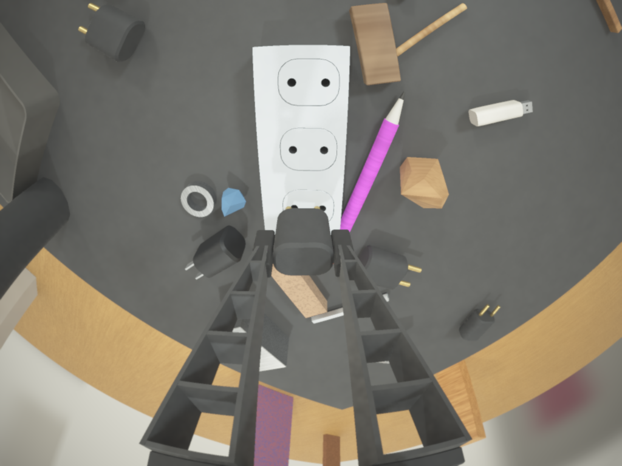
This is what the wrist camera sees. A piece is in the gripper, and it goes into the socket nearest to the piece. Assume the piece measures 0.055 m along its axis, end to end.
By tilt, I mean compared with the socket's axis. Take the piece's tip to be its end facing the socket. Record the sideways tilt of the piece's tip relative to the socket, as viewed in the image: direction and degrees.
Left, 3°

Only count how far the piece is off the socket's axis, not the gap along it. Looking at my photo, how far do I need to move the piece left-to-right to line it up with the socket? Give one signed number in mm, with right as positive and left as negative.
+3.7 mm

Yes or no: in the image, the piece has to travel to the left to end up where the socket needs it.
No

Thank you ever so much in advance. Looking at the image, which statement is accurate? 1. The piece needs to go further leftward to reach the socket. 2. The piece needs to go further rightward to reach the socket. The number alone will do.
2
